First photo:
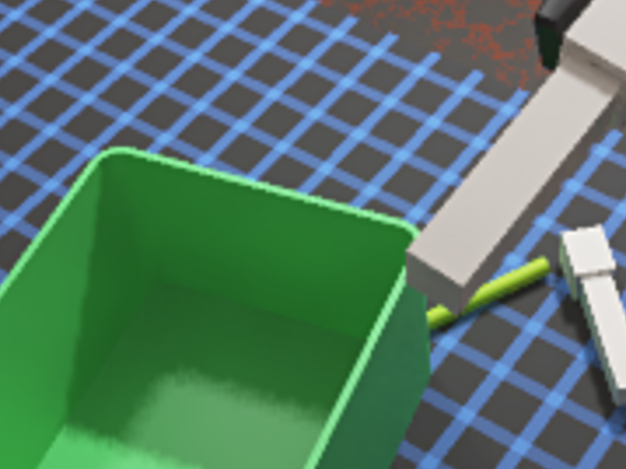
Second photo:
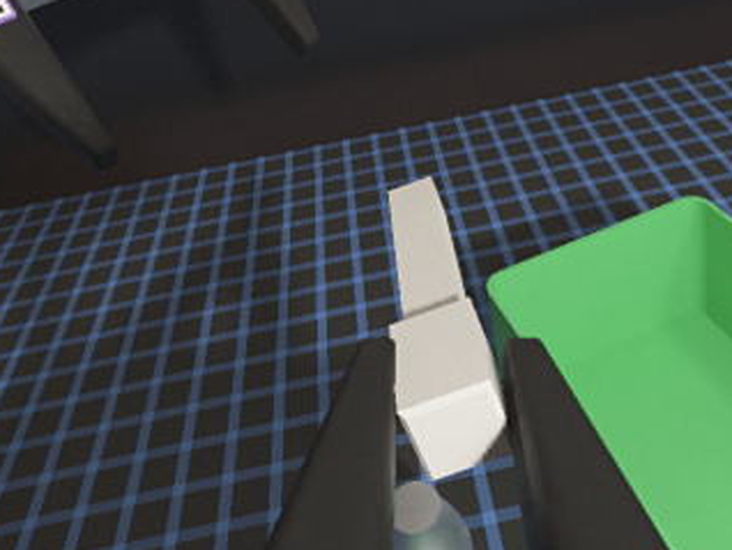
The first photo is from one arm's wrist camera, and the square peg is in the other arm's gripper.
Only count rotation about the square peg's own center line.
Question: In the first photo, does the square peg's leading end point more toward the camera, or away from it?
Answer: Toward

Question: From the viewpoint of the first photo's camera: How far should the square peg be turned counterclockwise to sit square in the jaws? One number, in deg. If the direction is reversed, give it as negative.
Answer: 20

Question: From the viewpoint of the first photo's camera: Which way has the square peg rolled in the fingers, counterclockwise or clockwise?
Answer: Clockwise
